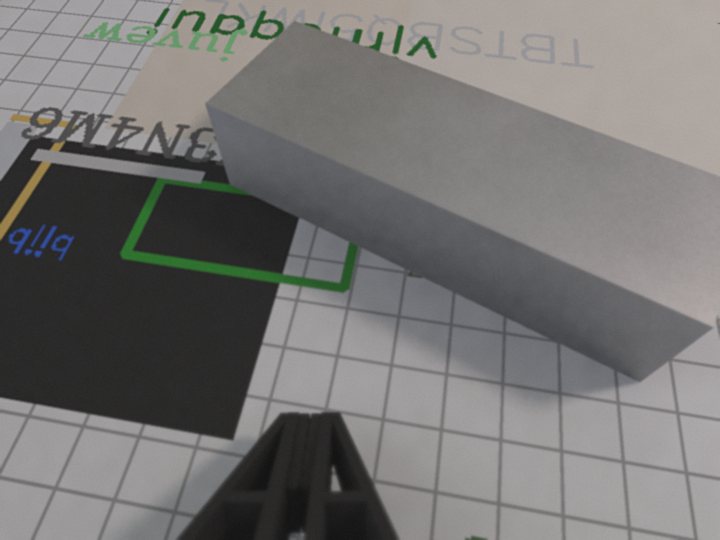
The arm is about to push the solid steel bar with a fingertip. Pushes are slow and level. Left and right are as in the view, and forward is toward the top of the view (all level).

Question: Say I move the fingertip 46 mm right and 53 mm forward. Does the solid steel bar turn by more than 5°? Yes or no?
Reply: Yes

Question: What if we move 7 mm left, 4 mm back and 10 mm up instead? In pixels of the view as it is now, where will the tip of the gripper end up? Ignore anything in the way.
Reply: [271, 443]
